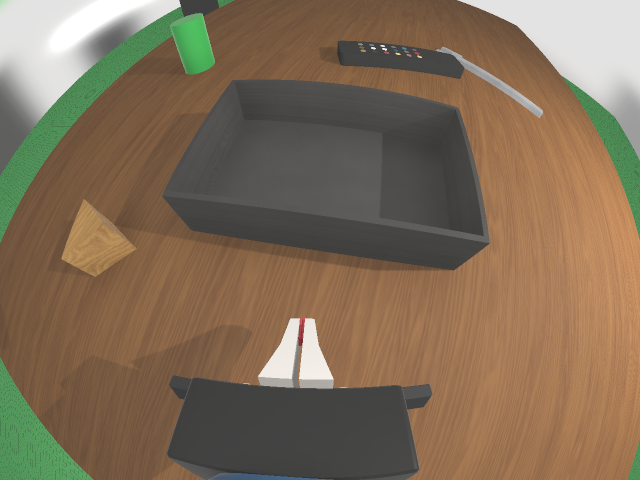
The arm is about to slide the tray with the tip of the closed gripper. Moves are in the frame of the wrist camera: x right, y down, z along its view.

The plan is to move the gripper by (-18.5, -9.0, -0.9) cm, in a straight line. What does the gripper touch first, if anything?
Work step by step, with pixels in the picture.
Path of the gripper's tip: (302, 321) to (61, 177)
Height above the table: 2.9 cm to 7.4 cm
Nothing is in the way.
Answer: Nothing

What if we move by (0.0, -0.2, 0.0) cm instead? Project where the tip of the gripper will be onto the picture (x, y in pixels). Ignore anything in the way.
(302, 319)

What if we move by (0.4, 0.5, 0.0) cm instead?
(310, 330)

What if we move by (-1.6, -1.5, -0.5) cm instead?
(268, 296)

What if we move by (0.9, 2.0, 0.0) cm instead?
(320, 356)
